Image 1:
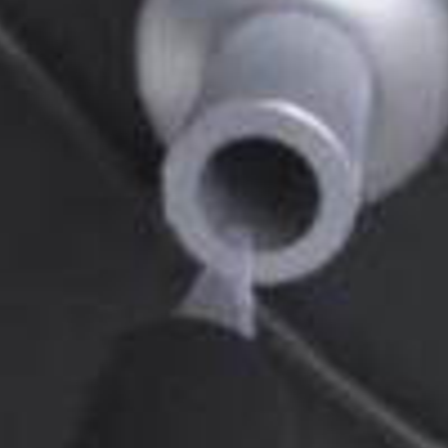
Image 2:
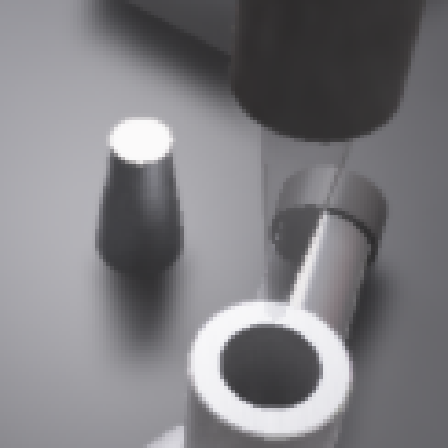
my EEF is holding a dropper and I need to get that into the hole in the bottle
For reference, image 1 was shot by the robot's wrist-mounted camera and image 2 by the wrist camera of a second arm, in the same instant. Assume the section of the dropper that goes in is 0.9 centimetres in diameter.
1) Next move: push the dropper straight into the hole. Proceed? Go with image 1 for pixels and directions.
Yes. It's lined up and straight, so push it straight in.
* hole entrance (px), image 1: (258, 195)
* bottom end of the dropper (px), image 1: (238, 236)
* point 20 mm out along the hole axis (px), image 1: (234, 280)
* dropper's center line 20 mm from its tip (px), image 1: (211, 333)
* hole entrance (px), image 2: (270, 365)
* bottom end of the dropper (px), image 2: (275, 313)
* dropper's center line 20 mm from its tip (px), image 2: (298, 183)
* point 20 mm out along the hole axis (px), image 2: (289, 253)
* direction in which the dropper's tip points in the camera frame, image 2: [0.02, 0.63, 0.77]
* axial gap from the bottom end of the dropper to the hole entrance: 0.0106 m
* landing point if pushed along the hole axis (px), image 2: (266, 368)
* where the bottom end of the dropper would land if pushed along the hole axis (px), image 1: (251, 194)
